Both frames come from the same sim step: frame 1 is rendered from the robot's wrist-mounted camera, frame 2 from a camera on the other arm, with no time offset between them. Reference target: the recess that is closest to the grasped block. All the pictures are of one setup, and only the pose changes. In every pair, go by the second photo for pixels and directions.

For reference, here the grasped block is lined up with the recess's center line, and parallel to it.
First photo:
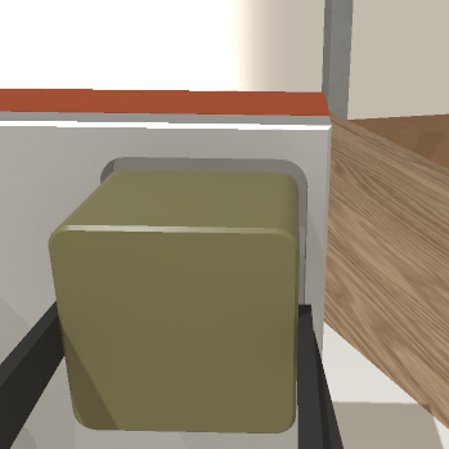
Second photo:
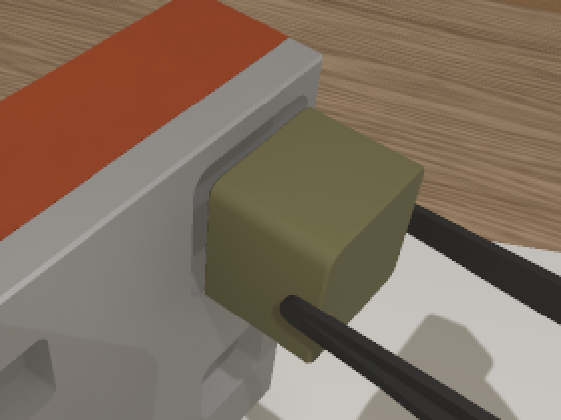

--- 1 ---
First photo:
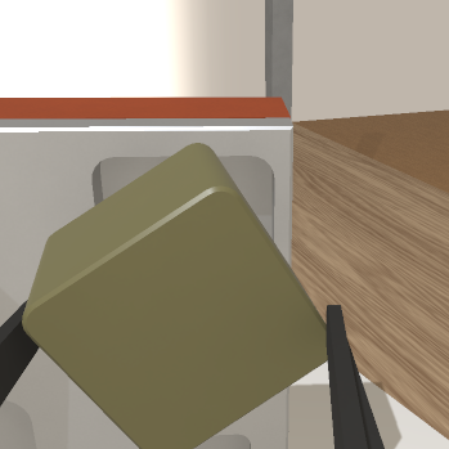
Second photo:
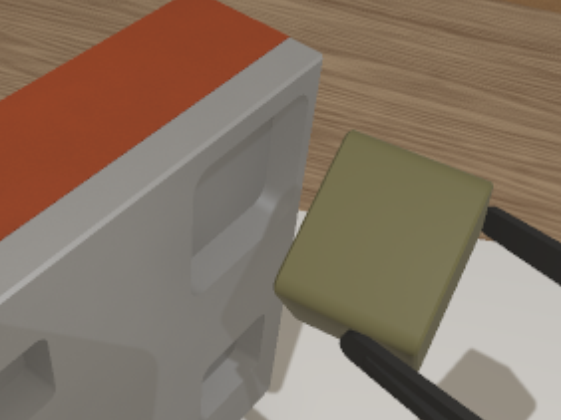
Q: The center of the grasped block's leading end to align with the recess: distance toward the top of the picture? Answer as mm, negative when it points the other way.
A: -2.5
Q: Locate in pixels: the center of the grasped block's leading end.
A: (320,229)
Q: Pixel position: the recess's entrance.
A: (249,197)

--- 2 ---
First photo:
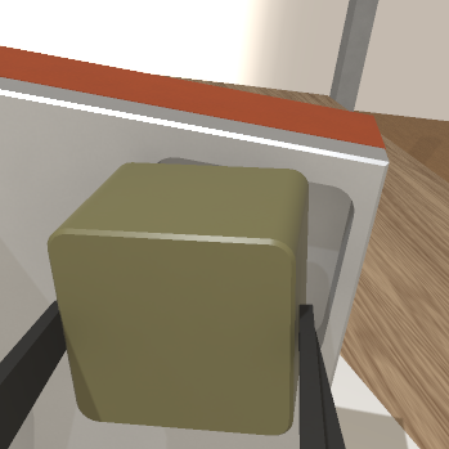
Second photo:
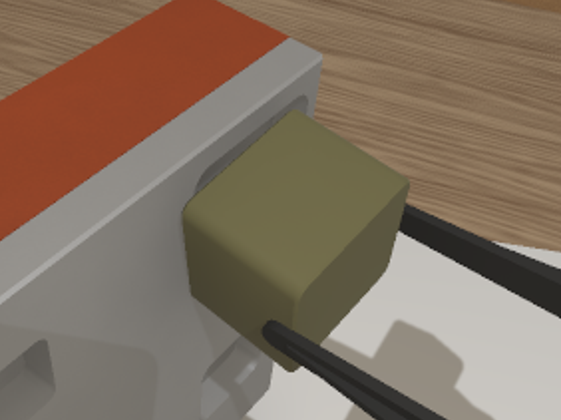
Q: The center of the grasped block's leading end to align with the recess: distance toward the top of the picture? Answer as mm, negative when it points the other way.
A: 3.0
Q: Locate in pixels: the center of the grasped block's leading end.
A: (241,204)
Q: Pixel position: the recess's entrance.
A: (249,197)

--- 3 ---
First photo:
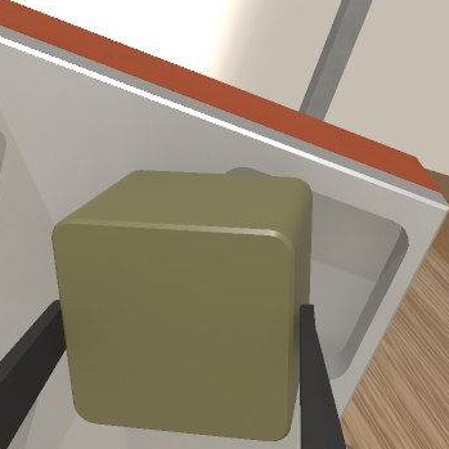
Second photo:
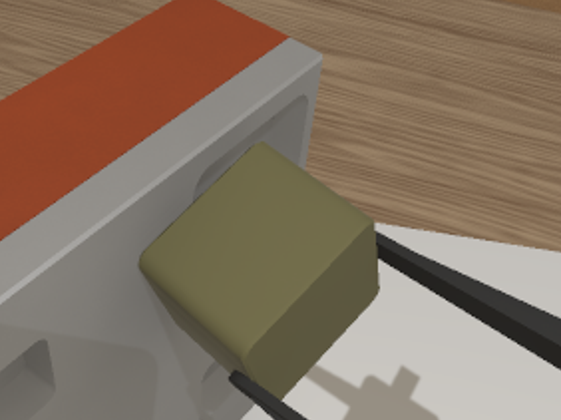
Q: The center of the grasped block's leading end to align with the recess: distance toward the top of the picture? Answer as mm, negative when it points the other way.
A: 14.5
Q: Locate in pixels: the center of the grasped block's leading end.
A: (217,237)
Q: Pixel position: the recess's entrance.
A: (249,197)

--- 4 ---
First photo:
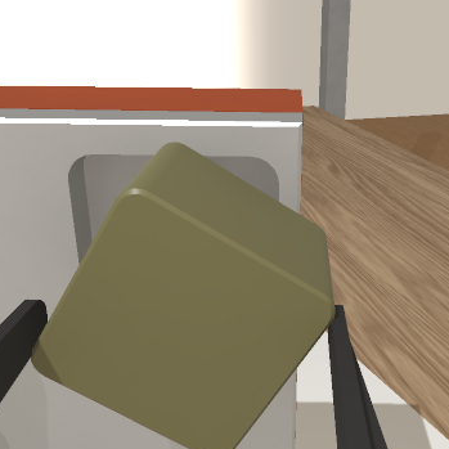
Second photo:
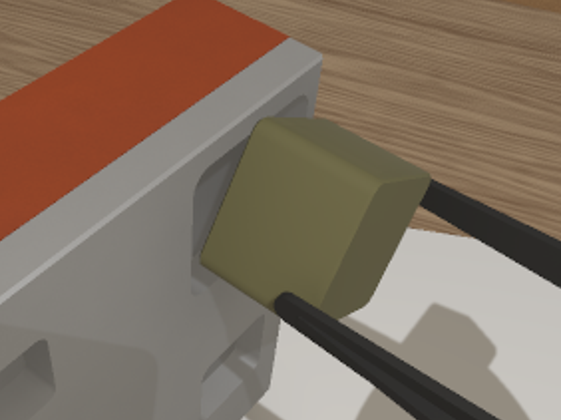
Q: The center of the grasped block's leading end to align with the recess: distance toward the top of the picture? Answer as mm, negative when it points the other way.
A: -4.6
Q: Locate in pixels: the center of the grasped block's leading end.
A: (264,188)
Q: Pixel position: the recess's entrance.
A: (249,197)
